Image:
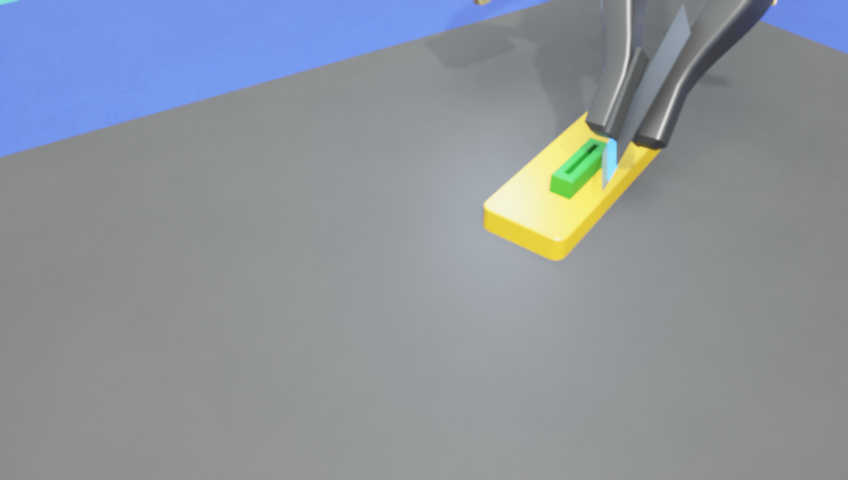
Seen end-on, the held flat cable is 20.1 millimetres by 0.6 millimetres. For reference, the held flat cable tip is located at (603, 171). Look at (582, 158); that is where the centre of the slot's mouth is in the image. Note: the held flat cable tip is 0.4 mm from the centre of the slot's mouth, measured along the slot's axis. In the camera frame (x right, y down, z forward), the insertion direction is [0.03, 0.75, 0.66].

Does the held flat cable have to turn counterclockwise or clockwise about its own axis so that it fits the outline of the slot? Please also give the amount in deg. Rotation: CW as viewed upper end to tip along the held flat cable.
26° clockwise
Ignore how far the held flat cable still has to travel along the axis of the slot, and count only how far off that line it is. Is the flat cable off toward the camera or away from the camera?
toward the camera
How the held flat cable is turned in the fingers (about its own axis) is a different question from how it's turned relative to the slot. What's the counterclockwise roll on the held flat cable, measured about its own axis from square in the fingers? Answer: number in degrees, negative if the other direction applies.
28
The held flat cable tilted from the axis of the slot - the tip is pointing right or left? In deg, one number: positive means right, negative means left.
-15
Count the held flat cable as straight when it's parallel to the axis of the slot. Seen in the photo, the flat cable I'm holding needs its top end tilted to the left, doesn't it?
Yes
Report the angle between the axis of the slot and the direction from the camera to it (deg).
57
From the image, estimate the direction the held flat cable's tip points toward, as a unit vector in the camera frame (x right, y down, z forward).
[-0.23, 0.69, 0.69]
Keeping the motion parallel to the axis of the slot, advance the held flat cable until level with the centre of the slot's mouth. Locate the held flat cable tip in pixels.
(602, 172)
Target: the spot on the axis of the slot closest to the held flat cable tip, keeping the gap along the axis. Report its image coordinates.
(582, 157)
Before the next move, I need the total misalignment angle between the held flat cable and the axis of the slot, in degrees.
15
